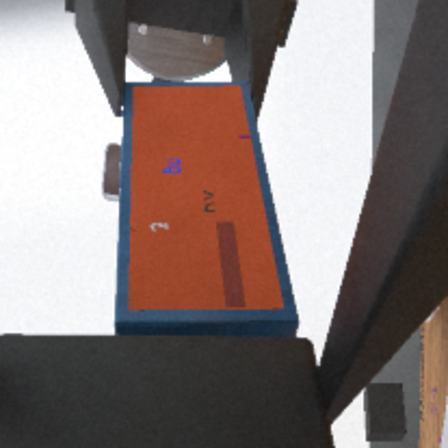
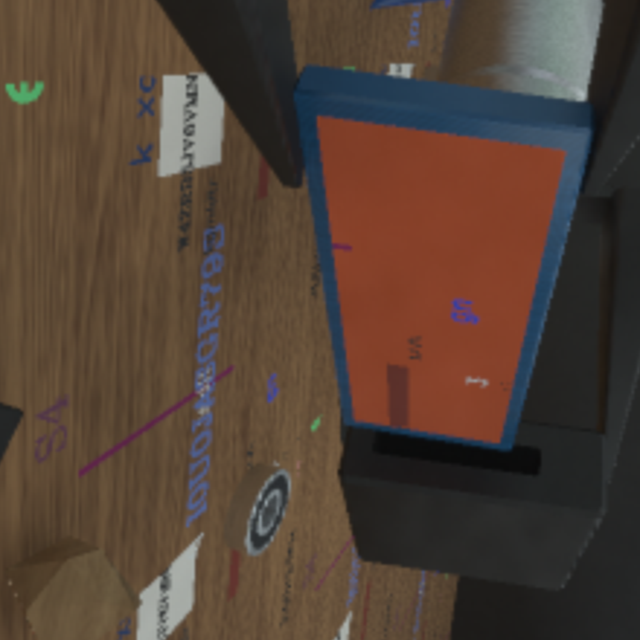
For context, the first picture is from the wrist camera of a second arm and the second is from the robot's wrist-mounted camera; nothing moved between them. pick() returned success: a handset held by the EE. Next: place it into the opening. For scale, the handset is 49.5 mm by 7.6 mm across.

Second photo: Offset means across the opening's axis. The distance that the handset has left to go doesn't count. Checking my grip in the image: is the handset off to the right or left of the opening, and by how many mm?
Left, 8.7 mm

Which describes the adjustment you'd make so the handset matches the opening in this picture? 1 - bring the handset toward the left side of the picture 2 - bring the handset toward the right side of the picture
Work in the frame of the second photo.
2

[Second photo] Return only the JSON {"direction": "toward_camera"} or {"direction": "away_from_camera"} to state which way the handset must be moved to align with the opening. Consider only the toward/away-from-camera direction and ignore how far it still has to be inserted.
{"direction": "toward_camera"}

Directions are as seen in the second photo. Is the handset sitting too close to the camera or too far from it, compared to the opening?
Too far

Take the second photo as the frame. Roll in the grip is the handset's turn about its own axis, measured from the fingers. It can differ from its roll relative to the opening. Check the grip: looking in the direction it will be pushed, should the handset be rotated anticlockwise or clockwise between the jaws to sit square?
It should be rotated anticlockwise between the jaws.
